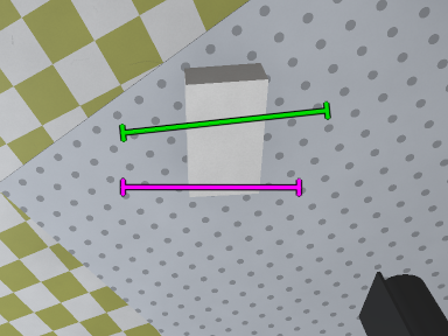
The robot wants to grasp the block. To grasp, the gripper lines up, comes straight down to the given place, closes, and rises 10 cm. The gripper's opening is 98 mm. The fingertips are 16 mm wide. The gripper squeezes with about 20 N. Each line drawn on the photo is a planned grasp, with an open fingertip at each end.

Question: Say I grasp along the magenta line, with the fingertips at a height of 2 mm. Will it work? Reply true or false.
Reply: false
